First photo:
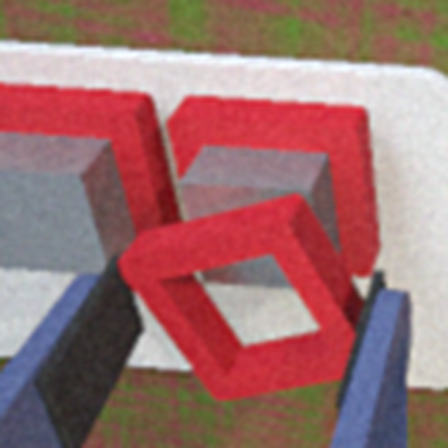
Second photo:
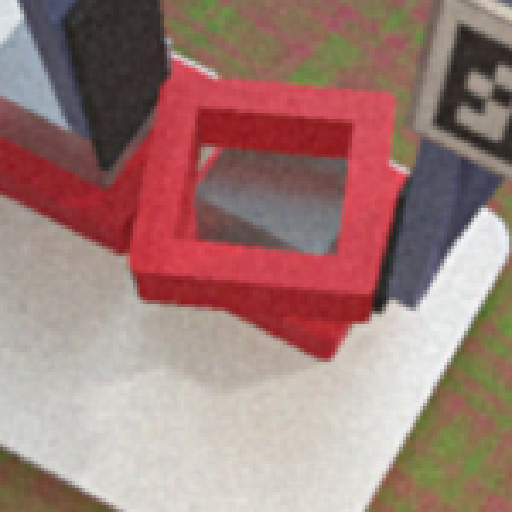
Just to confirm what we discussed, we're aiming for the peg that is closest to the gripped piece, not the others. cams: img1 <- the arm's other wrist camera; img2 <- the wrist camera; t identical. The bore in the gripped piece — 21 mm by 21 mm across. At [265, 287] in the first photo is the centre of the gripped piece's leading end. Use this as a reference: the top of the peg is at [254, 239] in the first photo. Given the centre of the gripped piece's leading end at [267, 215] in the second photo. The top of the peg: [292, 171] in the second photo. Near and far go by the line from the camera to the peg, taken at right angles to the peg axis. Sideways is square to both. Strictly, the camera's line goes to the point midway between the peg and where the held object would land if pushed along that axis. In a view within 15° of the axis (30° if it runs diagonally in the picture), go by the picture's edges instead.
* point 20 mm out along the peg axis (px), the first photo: [209, 325]
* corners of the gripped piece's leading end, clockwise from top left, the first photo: [136, 233], [302, 190], [390, 340], [234, 371]
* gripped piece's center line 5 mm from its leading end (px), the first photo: [254, 307]
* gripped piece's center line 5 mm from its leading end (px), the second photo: [266, 191]
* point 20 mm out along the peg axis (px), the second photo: [297, 65]
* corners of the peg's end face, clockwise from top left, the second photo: [264, 87], [390, 149], [321, 258], [192, 192]
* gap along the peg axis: 1.5 mm
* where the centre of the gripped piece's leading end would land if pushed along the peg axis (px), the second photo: [267, 221]
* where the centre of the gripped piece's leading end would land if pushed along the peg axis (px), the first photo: [268, 281]

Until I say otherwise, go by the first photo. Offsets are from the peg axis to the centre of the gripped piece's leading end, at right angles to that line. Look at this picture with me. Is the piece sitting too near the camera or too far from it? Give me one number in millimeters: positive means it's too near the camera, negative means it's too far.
-7.5 mm

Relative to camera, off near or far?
Far

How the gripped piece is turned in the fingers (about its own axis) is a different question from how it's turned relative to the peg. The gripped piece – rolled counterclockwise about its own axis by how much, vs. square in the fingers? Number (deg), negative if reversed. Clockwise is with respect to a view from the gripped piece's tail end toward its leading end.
22

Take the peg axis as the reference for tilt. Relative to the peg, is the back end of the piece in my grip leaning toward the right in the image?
No

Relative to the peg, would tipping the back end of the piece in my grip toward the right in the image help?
Yes

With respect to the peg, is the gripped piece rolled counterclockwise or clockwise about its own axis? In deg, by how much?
22 degrees counterclockwise

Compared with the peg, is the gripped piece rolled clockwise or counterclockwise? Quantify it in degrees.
22 degrees counterclockwise
